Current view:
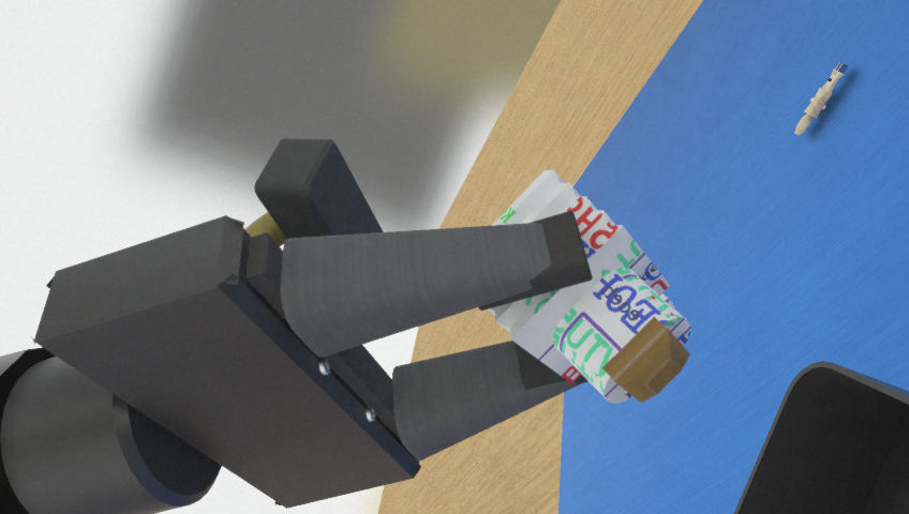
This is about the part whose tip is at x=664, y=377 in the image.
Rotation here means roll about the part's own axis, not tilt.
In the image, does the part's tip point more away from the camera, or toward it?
Toward
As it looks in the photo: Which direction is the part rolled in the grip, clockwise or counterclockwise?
Counterclockwise
